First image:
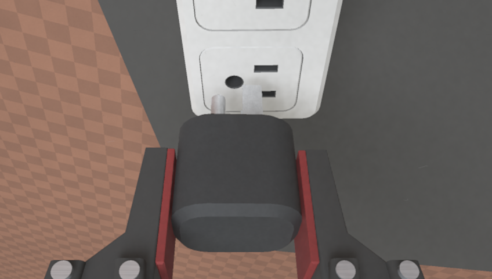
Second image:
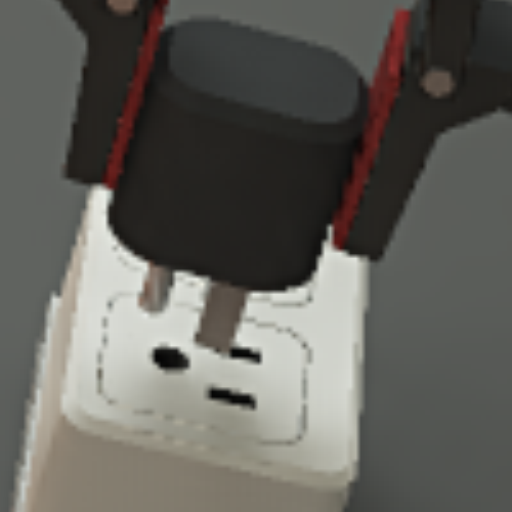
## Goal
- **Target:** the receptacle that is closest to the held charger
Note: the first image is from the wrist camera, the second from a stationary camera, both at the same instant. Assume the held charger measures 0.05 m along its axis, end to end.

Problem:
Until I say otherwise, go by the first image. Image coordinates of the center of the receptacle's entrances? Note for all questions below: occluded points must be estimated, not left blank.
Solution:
(250, 82)
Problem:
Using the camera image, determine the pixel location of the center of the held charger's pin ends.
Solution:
(235, 98)
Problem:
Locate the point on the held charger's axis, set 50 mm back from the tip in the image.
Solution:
(236, 234)
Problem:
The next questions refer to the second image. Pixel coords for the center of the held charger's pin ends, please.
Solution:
(185, 317)
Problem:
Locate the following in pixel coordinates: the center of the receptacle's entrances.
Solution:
(204, 367)
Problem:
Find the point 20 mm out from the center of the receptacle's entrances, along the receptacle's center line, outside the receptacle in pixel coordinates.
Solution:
(234, 273)
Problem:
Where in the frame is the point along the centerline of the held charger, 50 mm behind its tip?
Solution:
(263, 70)
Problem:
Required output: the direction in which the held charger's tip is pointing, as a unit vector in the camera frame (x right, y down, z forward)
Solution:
[-0.17, 0.76, 0.63]
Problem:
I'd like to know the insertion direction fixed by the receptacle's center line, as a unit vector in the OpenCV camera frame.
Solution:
[-0.17, 0.76, 0.63]
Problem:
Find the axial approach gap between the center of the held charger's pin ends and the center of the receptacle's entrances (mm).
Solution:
8.5 mm
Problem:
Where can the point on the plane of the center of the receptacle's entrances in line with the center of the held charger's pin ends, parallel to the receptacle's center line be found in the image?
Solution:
(172, 357)
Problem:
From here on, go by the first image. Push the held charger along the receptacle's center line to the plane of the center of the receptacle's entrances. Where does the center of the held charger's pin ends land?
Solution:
(235, 80)
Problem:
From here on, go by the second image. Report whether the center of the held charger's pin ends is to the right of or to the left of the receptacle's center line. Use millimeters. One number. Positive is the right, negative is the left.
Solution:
-5.5
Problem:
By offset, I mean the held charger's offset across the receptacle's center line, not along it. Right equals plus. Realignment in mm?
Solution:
5.5 mm
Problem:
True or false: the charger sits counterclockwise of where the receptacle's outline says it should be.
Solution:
False.
